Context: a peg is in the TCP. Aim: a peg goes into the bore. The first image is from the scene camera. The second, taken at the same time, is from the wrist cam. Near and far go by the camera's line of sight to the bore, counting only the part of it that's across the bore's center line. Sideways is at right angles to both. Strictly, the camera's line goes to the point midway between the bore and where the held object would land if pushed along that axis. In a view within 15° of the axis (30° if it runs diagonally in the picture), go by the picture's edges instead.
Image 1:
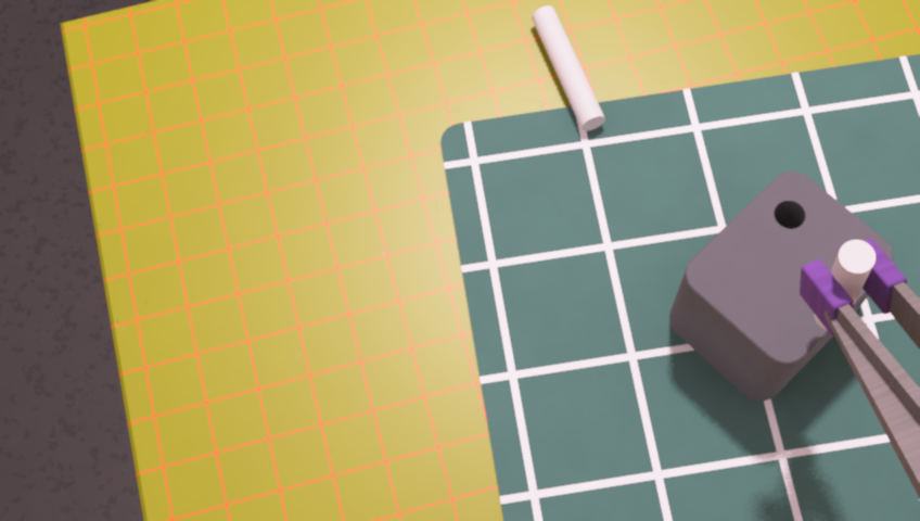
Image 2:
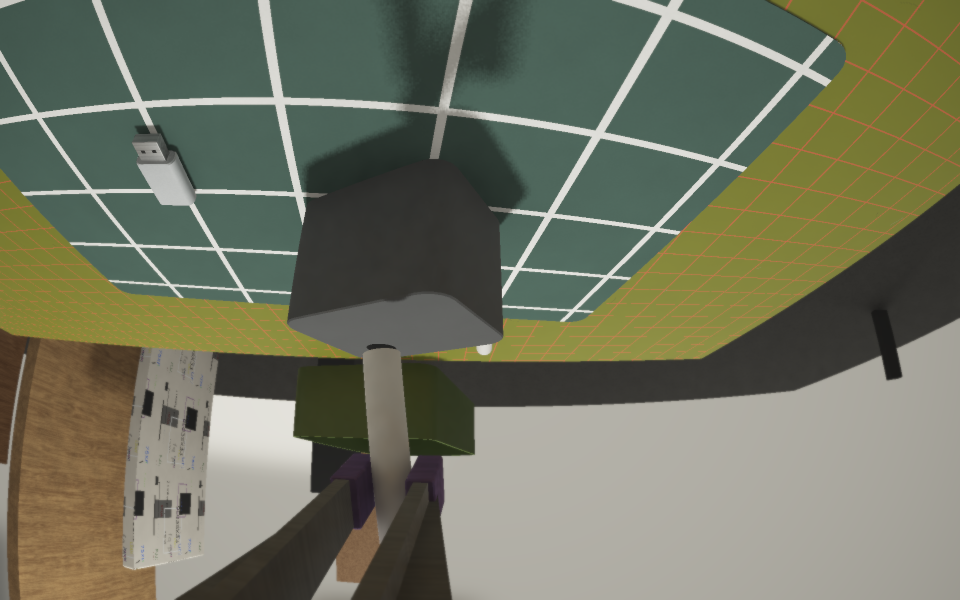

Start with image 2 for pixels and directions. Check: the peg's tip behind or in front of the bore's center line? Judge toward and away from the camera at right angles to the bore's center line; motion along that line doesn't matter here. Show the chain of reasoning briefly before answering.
Image 2: tip at (381, 353), bore at (381, 348)
Image 1: tip at (830, 315), bore at (789, 214)
Let g be the gap along the axis, d the offset away from image 2's camera, and s the offset to the right in image 2
s ≈ 0.1 mm
In image 2 it looks 1.9 mm out along the axis: 0.96 g + 0.28 d = 1.9
In image 1 it looks 32.1 mm across the axis (right is positive): -0.61 d - 0.79 s = 32.1
Solving: g = 17.4 mm, d = -52.8 mm
Final answer: in front
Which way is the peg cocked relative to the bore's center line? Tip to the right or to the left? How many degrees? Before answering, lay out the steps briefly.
Tip at (381, 353)
50 mm back along its center line: (396, 509)
If it were straight, that would be at (376, 509)
The difference has a component of 19.2 px to the right
At about 3.28 px/mm, that's 19.2 / 3.28 = 5.9 mm
Its rear end leans asin(5.9 / 50) = 7° that way, so its tip points to the left
Final answer: left, 7°
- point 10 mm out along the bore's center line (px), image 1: (794, 204)
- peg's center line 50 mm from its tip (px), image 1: (849, 273)
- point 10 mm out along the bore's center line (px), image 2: (380, 370)
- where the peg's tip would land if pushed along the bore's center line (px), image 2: (384, 304)
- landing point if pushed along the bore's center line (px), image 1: (819, 330)
